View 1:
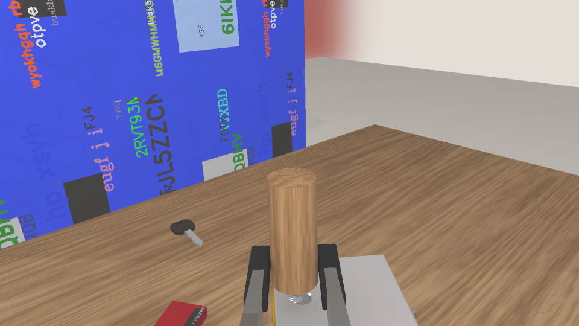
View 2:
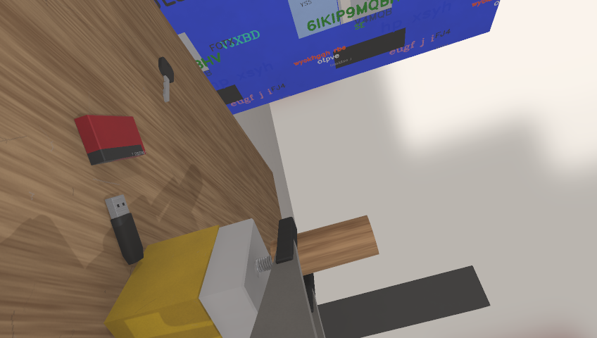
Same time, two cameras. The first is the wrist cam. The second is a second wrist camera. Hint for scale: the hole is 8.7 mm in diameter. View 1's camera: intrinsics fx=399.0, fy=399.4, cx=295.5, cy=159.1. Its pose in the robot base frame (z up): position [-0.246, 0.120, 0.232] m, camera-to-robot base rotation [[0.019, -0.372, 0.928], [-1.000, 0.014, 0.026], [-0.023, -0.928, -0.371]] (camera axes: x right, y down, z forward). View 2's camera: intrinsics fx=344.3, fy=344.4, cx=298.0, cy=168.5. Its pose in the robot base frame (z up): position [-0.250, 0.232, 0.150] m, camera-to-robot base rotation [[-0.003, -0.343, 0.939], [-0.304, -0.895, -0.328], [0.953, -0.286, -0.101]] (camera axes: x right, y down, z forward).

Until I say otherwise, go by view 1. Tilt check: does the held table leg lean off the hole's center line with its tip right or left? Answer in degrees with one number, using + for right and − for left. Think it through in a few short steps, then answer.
Tip at (295, 297)
50 mm back along its center line: (292, 210)
If it were straight, that would be at (292, 210)
The difference has a component of 0.2 px left
At about 2.2 px/mm, that's 0.2 / 2.2 = 0.1 mm
Its rear end leans asin(0.1 / 50) = 0° that way
=> 0
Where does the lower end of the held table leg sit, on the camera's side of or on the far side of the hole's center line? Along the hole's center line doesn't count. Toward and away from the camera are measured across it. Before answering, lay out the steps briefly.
View 1: tip at (295, 297), hole at (302, 297)
View 2: tip at (257, 265), hole at (257, 269)
Let g be the gap along the axis, d the offset away from view 1's camera, and s the offset to the right in view 1
s ≈ -3.6 mm
In view 1 it looks 0.0 mm out along the axis: 0.76 g + 0.65 d + 0.01 s = 0.0
In view 2 it looks 0.7 mm out along the axis: 0.96 g + 0.23 d + 0.16 s = 0.7
Solving: g = 1.8 mm, d = -2.1 mm
=> Camera's side
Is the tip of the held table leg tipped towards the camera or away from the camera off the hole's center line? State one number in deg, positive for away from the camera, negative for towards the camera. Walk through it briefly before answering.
Tip at (295, 297)
50 mm back along its center line: (292, 210)
If it were straight, that would be at (292, 210)
The difference has a component of 0.1 px towards the camera
At about 1.07 px/mm, that's 0.1 / 1.07 = 0.1 mm
Its rear end leans asin(0.1 / 50) = 0° that way
=> 0
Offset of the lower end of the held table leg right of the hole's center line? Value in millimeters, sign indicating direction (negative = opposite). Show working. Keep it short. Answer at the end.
Tip at (295, 297), hole at (302, 297)
Gap along the axis ≈ 1.9 mm
Pushed straight in, it lands at (295, 300)
Its miss has a component of 7.2 px left
Scale that way ≈ 1.98 px/mm
Offset = 7.2 / 1.98 = 3.6 mm
=> -3.6
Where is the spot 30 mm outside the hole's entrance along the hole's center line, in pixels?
(301, 247)
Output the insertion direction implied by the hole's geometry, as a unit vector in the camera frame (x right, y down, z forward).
[0.02, 0.93, 0.37]
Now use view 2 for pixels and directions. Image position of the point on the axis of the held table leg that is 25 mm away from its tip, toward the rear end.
(300, 254)
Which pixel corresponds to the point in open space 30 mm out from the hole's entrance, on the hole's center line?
(307, 255)
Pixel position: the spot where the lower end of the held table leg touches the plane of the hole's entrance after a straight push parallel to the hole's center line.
(254, 266)
